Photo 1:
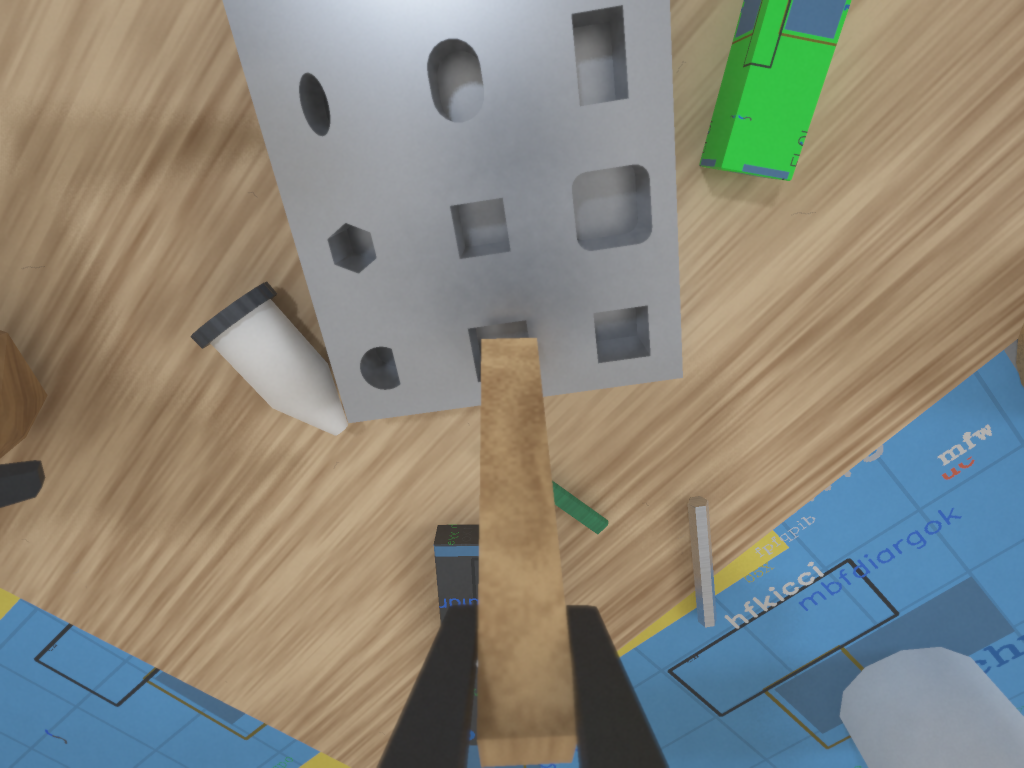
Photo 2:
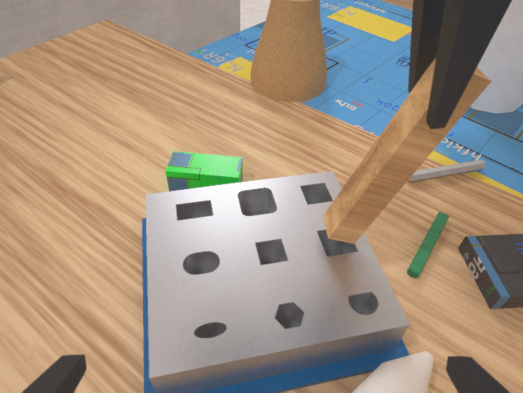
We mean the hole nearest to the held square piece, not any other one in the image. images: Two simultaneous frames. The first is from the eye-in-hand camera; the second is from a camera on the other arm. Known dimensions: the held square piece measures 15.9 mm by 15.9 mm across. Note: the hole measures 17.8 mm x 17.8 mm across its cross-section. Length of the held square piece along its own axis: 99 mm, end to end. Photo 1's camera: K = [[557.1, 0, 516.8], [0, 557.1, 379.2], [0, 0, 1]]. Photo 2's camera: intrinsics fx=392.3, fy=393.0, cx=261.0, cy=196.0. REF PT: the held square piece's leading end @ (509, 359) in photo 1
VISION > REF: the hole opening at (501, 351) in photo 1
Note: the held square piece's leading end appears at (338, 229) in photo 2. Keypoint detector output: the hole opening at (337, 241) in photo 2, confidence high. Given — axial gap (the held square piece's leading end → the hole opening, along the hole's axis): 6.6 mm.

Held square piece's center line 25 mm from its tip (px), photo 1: (512, 421)
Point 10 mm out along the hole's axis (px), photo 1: (500, 363)
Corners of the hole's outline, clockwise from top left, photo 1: (467, 328), (526, 320), (534, 374), (477, 382)
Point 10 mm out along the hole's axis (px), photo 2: (340, 229)
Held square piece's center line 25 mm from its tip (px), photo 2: (362, 198)
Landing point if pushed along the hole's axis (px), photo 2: (336, 237)
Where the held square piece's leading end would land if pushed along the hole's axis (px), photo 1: (509, 351)
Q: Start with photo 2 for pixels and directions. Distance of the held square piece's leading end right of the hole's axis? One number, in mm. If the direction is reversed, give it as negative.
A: -1.0
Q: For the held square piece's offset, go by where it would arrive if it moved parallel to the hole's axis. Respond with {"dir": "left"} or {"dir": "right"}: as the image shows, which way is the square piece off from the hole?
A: {"dir": "left"}
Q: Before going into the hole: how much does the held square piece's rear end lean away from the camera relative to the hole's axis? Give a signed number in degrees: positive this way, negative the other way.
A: 10
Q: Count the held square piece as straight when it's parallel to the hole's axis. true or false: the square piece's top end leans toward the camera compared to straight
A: false
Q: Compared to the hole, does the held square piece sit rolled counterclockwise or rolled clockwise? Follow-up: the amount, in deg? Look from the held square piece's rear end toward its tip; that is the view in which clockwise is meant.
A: 8° clockwise
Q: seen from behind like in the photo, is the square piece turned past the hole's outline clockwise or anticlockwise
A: clockwise
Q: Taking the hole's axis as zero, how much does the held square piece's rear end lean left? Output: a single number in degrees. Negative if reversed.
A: -17
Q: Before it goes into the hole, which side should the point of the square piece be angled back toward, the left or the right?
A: It should be angled back toward the right.
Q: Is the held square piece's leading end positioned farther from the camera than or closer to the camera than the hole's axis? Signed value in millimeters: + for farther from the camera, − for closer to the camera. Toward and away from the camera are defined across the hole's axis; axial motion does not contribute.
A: 2.3
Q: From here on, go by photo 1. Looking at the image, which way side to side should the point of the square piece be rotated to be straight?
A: Right
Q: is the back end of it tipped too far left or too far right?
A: right
